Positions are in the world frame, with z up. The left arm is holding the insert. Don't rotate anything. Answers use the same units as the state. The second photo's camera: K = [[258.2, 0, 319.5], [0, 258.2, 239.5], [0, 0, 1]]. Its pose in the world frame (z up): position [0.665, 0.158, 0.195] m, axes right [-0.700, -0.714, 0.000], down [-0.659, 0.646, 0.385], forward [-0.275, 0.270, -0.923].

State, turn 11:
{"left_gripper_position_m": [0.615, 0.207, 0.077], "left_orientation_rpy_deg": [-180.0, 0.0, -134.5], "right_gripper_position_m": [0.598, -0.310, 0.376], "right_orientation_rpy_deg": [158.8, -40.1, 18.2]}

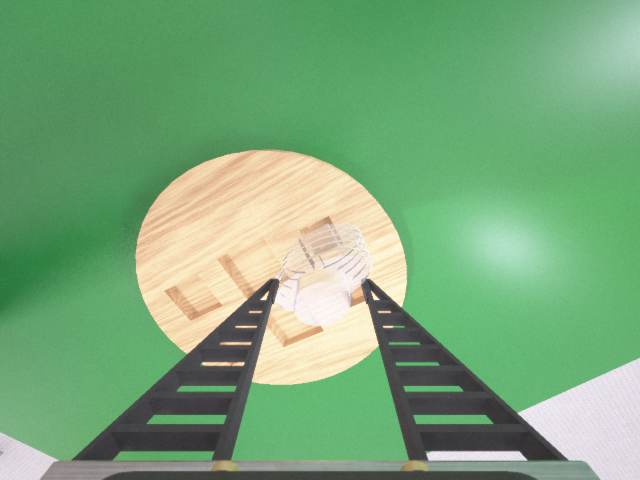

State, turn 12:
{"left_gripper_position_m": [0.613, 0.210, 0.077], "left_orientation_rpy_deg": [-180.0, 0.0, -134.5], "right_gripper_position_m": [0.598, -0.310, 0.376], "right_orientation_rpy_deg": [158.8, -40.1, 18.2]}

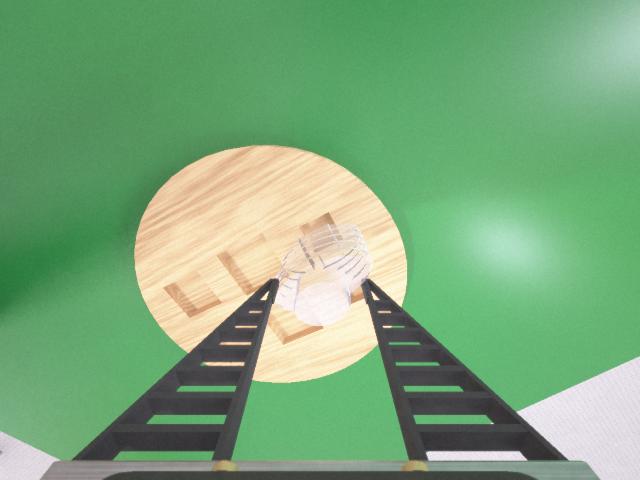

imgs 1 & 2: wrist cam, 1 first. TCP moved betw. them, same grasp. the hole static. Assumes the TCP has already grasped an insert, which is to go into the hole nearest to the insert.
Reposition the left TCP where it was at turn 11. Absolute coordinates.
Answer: [0.615, 0.207, 0.077]
